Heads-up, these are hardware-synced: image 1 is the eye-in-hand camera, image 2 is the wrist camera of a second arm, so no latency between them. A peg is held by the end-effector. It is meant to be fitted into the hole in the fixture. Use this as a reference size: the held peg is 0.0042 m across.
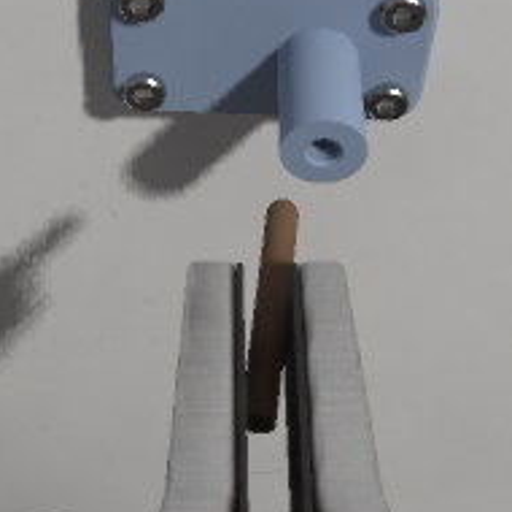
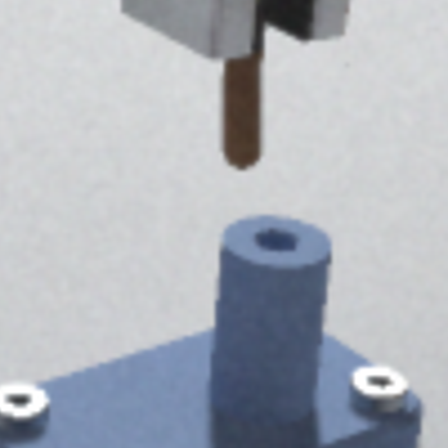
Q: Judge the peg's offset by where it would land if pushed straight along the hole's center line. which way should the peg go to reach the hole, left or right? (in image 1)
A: right
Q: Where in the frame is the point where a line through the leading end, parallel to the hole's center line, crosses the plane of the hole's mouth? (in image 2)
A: (234, 250)
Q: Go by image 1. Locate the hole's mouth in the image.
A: (323, 152)
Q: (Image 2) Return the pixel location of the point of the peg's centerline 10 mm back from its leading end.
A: (242, 82)
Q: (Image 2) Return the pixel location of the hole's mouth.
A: (277, 240)
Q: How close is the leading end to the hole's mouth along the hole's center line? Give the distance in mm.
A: 10.0 mm
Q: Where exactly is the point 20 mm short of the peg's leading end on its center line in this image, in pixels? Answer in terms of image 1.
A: (269, 328)
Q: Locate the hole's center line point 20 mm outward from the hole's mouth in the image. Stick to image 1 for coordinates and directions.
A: (329, 266)
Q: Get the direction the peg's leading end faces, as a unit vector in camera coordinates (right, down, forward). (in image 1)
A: [0.13, -0.83, 0.54]
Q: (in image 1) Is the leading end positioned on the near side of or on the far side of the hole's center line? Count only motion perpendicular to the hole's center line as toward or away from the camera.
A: near side
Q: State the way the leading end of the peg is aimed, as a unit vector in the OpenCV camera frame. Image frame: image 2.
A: [0.00, 0.90, 0.44]
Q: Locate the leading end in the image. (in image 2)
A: (242, 166)
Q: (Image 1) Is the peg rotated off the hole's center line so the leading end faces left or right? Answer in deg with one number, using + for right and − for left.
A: 6
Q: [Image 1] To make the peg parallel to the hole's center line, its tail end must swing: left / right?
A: right
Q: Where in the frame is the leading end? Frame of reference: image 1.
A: (283, 203)
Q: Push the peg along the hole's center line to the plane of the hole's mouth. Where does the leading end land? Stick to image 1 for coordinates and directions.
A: (282, 148)
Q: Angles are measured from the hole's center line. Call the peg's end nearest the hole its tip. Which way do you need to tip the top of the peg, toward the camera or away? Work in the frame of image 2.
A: away
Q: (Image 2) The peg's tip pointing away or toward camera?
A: away
